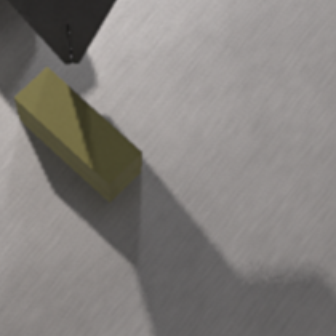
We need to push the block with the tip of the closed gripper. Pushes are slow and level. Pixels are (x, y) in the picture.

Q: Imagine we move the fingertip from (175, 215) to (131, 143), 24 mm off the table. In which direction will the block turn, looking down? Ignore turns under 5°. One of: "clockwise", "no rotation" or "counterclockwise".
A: counterclockwise
